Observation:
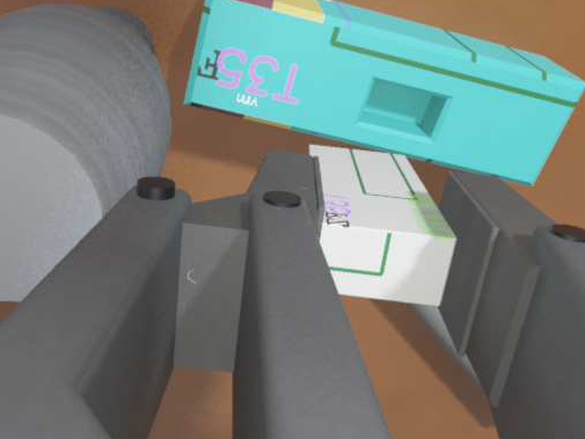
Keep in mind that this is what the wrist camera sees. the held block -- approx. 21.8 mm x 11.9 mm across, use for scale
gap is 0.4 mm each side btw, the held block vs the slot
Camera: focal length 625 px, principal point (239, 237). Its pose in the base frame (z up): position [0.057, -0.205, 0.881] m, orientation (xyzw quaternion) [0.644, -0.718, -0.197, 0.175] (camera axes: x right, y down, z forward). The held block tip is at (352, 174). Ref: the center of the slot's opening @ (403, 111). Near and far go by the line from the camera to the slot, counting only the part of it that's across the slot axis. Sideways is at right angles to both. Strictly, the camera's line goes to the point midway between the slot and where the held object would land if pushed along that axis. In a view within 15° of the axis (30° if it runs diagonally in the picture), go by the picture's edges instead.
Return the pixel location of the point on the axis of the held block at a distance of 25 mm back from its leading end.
(362, 210)

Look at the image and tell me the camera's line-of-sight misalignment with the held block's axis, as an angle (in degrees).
17

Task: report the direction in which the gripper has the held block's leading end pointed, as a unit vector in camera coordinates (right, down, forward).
[0.08, -0.37, 0.92]

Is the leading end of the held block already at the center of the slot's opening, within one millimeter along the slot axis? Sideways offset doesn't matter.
No

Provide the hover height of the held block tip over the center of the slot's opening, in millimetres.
43.2

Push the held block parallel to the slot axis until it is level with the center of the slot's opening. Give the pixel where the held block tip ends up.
(329, 112)

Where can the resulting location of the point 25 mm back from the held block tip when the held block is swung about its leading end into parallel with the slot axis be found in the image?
(371, 227)

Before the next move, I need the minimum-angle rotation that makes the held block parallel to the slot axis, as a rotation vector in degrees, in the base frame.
[4, -9, 0]

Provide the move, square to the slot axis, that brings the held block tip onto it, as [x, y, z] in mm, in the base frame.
[-2.1, -21.5, 0.0]

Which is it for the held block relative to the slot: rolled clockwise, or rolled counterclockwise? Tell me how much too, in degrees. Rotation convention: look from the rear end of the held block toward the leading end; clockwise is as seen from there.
9 degrees counterclockwise

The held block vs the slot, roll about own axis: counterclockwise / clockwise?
Counterclockwise

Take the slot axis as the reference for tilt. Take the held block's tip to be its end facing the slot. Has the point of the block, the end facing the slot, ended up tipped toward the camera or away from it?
Away from it

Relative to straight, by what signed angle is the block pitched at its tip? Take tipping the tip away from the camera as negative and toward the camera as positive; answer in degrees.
-10°

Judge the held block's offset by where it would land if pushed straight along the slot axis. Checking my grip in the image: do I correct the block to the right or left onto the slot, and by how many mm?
Right, 18.6 mm

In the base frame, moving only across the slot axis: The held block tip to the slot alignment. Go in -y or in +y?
-y

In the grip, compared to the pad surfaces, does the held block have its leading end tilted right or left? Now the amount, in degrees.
0 degrees

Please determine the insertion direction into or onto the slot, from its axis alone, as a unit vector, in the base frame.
[0.00, 0.00, -1.00]
